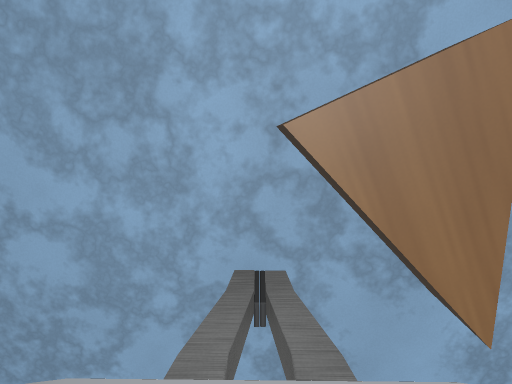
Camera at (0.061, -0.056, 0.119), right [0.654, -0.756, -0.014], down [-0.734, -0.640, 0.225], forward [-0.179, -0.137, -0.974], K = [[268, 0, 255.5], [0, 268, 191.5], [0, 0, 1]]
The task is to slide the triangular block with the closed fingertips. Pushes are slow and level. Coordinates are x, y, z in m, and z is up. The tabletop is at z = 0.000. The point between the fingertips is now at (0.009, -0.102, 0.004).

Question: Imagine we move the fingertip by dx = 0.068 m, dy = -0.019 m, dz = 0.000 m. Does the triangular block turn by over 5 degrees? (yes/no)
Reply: yes

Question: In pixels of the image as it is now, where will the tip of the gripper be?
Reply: (394, 202)

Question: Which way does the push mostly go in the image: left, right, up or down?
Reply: right

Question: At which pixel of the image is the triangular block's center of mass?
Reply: (407, 169)
